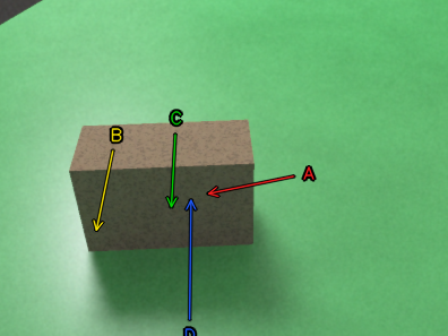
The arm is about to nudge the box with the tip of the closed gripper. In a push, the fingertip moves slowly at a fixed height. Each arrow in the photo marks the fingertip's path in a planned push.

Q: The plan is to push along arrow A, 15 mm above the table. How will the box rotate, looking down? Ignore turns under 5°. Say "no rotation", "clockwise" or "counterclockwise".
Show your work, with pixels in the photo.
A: The push goes from [293, 176] to [208, 193].
In the photo, it goes mostly left.
The center of mass is at [168, 185]. Projected to the push's height, it's at [169, 198].
The push's line passes through the center of mass.
Pushing left, through the center of mass, slides it with almost no turn.
Answer: no rotation
